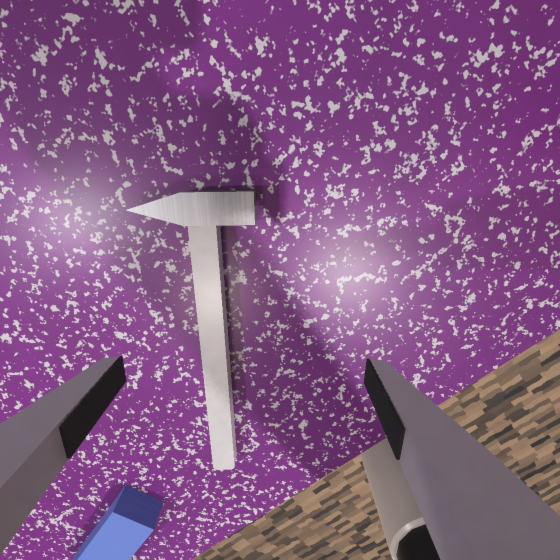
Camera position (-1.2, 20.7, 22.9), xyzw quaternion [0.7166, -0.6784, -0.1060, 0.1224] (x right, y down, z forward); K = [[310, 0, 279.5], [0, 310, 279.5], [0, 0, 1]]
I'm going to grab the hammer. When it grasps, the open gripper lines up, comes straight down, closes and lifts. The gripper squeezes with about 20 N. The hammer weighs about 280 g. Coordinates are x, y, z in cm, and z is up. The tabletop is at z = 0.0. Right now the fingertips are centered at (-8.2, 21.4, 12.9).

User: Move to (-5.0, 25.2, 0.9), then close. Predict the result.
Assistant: It's held firmly, and lifts cleanly.

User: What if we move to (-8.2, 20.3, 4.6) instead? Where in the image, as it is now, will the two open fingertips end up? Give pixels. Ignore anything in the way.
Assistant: (202, 291) and (345, 293)

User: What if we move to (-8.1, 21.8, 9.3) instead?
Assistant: (151, 321) and (337, 324)

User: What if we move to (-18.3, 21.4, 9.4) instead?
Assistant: (169, 482) and (323, 482)

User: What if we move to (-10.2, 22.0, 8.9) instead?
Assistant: (151, 356) and (326, 358)
